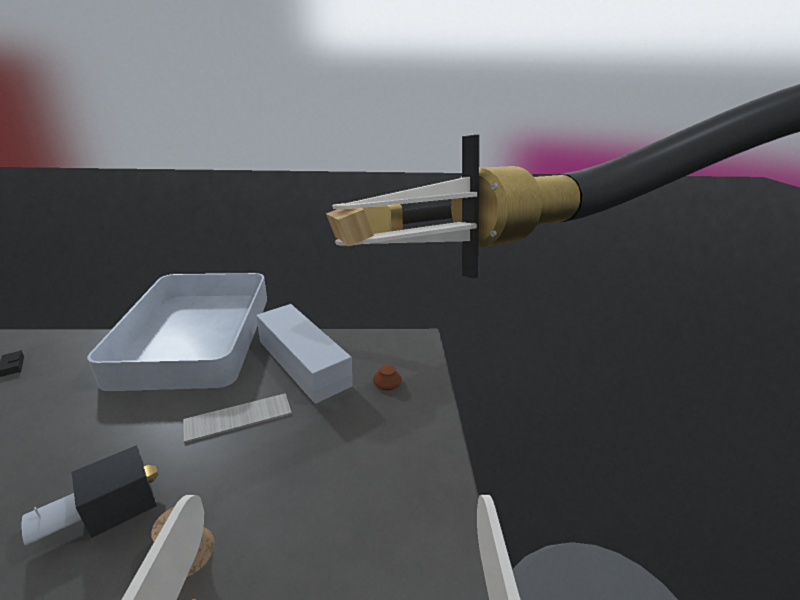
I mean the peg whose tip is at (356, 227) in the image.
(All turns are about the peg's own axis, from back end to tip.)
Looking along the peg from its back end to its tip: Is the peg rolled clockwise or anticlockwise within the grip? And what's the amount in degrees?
17° clockwise
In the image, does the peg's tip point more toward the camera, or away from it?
Toward
